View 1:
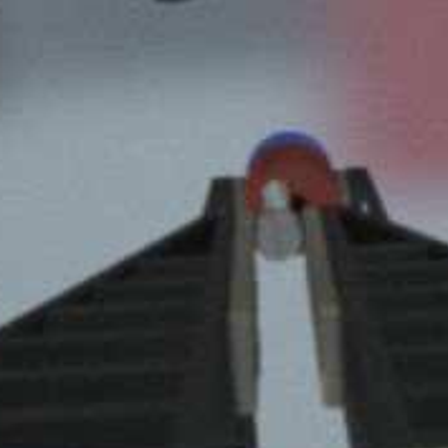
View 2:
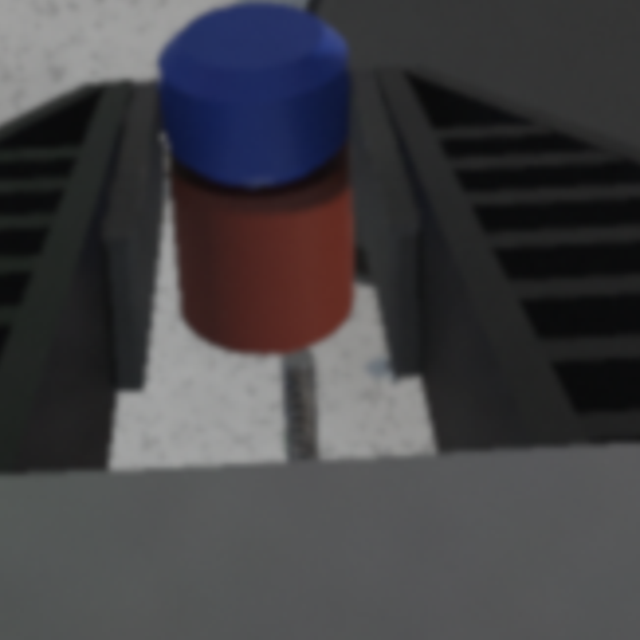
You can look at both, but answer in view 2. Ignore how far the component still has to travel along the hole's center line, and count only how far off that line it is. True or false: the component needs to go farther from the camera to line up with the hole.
False
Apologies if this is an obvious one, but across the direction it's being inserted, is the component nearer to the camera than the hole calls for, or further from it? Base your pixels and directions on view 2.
further
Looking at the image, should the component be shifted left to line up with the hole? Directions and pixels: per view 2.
Yes
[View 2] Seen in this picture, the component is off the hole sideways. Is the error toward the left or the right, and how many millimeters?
Toward the right, 2.3 mm
